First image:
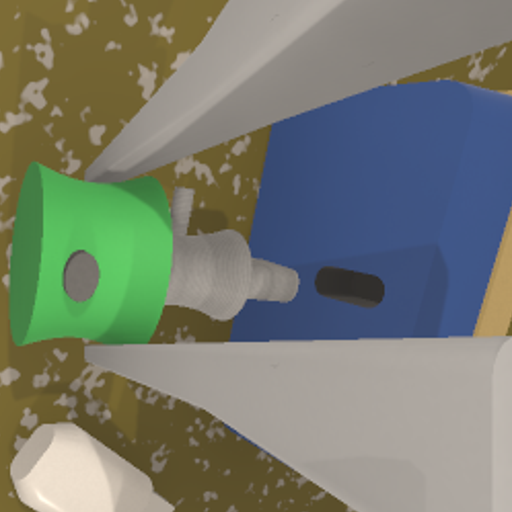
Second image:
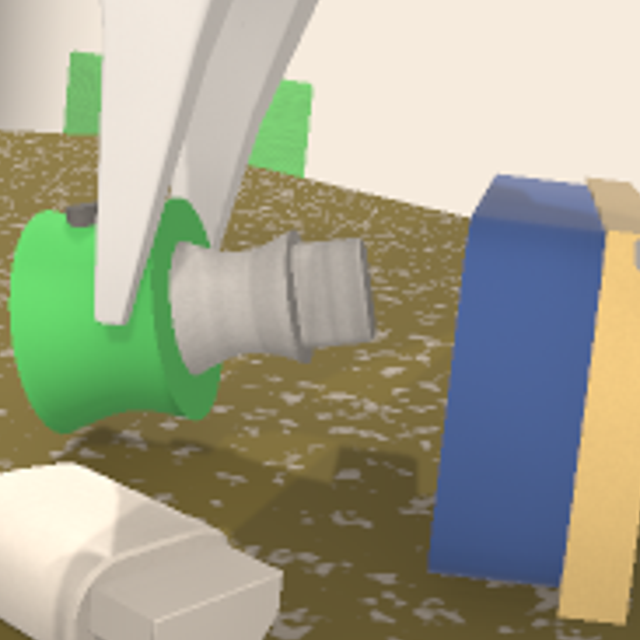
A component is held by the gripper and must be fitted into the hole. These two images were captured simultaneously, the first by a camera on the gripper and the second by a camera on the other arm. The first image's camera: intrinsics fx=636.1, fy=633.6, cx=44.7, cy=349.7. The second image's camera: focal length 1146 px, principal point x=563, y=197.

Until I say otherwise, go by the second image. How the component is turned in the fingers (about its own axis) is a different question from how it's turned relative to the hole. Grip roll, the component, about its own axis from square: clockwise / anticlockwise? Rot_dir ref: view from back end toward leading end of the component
clockwise

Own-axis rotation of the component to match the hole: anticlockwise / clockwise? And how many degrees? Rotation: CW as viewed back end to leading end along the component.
anticlockwise, 1 deg

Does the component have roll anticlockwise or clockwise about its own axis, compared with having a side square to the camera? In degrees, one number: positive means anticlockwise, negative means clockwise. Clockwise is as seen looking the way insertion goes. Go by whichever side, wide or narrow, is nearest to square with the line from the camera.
-10

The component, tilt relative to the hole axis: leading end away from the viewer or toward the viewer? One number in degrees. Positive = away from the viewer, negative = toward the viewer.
-3

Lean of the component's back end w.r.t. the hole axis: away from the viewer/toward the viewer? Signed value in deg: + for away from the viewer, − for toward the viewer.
3
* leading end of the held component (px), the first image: x=275, y=280
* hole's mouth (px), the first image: x=347, y=286
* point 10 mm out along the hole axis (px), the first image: x=314, y=284
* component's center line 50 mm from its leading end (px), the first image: x=48, y=257
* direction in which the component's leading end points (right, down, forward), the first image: [0.98, 0.07, 0.19]
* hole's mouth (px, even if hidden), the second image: x=475, y=289
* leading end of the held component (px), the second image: x=368, y=289
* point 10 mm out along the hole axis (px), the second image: x=419, y=282
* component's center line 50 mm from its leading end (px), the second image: x=88, y=318
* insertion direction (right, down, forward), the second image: [0.99, 0.12, 0.02]
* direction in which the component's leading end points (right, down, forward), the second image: [0.99, -0.10, 0.00]
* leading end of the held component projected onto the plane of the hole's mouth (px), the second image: x=473, y=302
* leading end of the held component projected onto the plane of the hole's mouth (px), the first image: x=339, y=283
